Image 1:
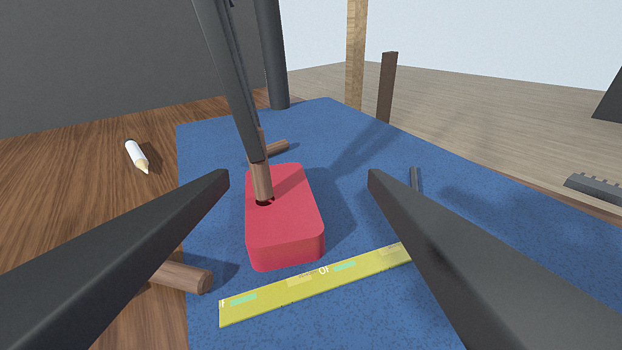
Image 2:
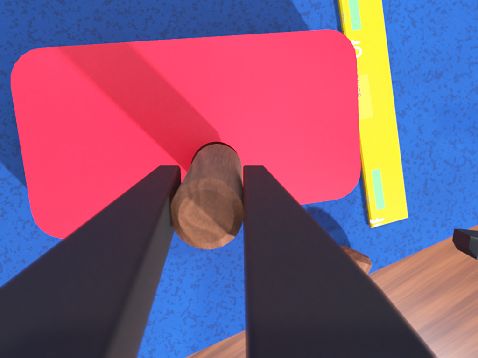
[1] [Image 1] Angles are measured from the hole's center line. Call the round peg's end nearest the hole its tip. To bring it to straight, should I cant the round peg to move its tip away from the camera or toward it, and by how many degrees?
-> Tip away from the camera, 15°
